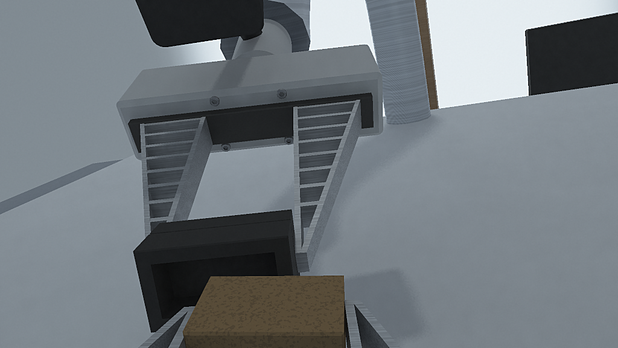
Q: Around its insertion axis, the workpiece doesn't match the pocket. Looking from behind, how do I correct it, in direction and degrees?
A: Counter-clockwise by 3°
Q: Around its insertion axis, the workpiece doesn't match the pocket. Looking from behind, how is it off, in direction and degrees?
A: Clockwise by 3°
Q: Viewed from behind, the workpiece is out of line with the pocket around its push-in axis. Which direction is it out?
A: Clockwise
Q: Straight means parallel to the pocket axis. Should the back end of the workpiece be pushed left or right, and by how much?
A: Right, 2°
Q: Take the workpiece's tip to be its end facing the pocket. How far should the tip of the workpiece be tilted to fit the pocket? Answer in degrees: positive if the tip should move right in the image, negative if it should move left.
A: -2°
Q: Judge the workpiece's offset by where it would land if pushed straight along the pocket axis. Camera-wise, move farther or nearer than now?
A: Farther
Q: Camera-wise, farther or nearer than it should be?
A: Nearer
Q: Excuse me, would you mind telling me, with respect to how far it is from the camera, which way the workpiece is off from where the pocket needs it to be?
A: Too near the camera
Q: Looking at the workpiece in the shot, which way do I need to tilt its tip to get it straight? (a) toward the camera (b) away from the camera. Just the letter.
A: b
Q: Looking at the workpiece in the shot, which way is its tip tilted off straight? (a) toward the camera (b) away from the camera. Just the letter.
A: a
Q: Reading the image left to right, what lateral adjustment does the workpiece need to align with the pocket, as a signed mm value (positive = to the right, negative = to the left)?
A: -17.3 mm
